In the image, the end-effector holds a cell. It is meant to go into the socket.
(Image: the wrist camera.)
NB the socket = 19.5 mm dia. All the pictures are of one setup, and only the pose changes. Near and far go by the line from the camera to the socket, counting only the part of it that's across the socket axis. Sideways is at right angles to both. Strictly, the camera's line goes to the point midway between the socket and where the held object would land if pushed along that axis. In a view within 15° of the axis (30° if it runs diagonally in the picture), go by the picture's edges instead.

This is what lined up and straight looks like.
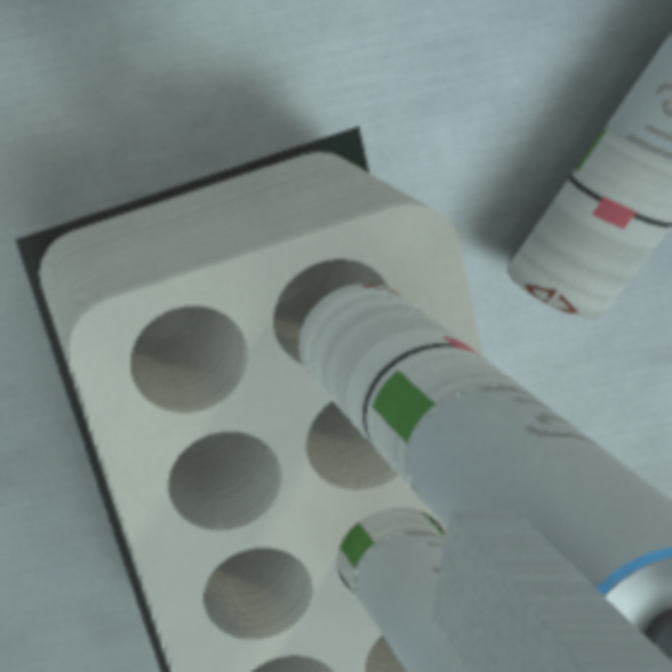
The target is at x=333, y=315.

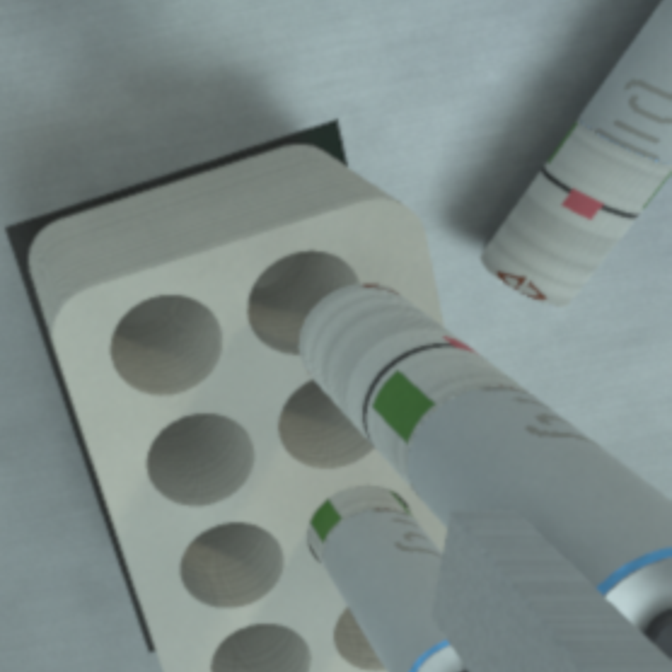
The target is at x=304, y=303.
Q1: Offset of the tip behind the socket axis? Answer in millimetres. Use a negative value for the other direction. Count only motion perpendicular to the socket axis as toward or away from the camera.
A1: -0.1
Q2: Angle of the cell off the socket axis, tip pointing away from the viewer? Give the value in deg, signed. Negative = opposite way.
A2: 1
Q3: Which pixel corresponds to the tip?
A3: x=357, y=337

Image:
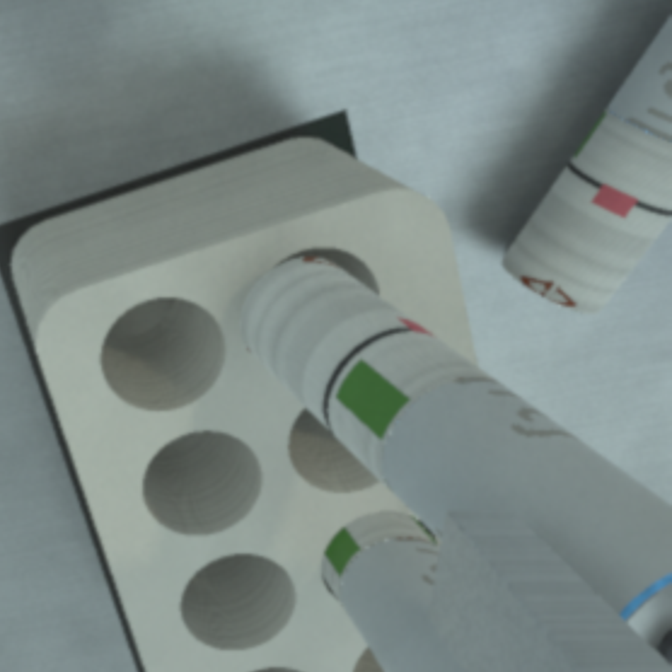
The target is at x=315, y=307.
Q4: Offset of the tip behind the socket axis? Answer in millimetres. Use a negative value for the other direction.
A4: -3.1
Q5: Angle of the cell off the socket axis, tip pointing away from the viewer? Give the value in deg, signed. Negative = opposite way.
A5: -11
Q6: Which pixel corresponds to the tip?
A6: x=294, y=310

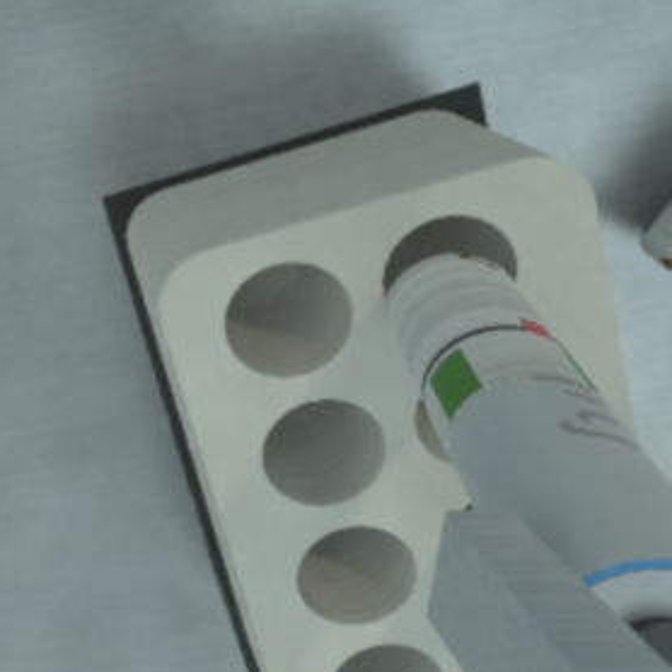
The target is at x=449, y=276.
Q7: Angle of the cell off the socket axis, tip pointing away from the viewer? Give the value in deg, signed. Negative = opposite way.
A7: 3
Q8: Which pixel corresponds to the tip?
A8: x=449, y=307

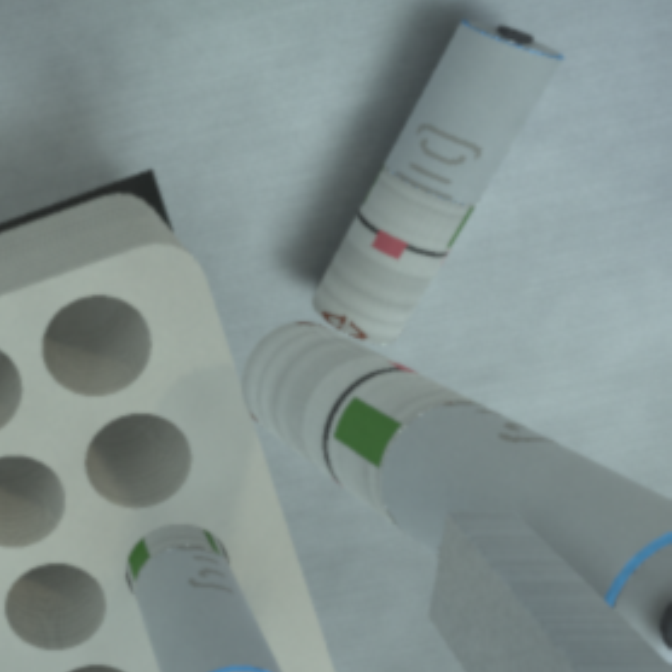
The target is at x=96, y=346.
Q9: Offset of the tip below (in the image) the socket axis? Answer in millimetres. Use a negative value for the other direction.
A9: -4.3
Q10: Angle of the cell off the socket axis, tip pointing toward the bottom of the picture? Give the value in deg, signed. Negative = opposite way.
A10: 5
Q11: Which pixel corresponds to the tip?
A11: x=294, y=377

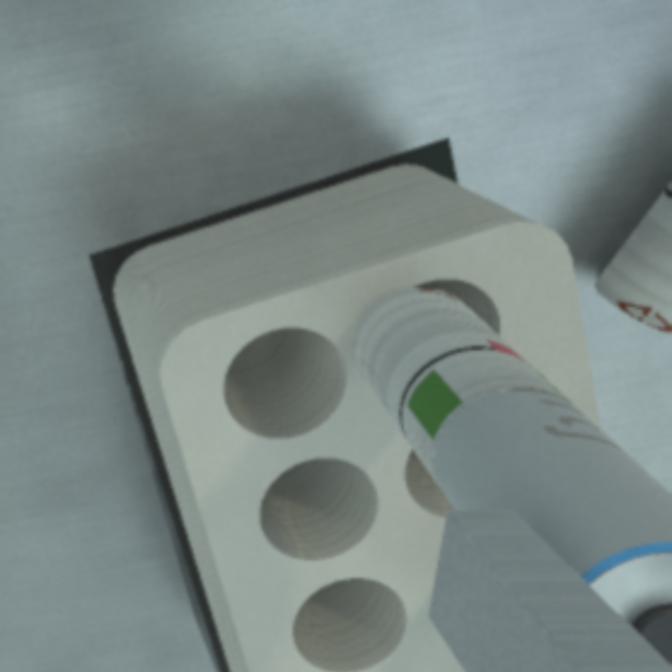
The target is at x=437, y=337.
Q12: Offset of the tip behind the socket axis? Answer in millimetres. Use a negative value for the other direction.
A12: -3.7
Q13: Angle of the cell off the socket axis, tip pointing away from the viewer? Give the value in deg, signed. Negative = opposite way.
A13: 7
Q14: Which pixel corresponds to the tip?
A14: x=414, y=342

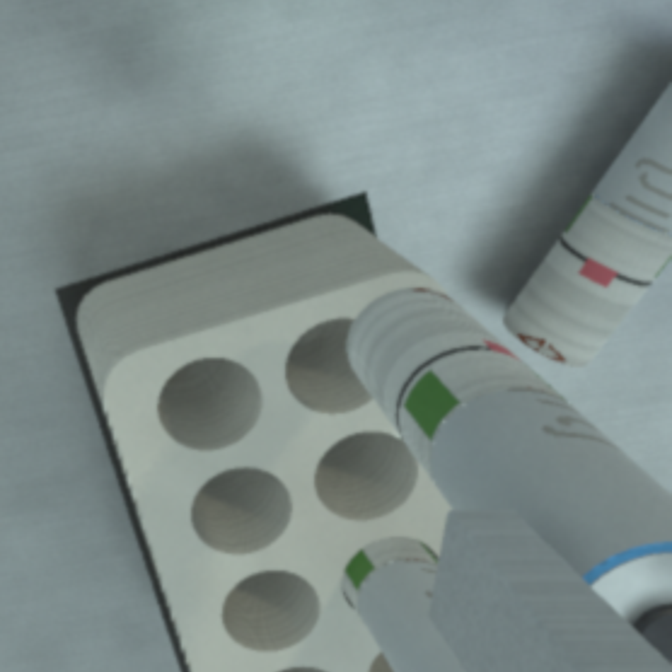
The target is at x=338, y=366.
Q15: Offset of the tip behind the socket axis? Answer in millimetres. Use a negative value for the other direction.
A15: -13.1
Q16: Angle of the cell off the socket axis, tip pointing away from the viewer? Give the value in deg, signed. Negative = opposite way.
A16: 5
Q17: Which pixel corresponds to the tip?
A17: x=408, y=342

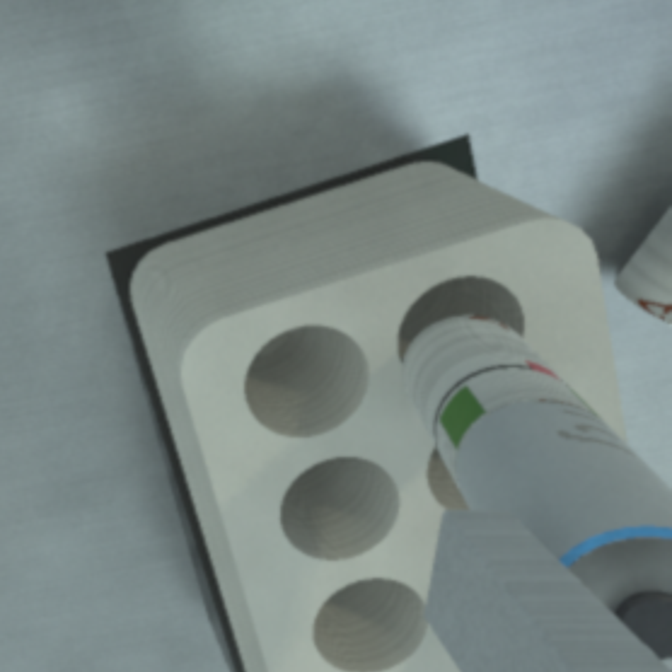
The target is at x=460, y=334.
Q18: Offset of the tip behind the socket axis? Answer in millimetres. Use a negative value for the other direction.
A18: 3.4
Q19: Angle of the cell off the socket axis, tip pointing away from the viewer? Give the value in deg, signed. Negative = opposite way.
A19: 16
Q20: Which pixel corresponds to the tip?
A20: x=467, y=372
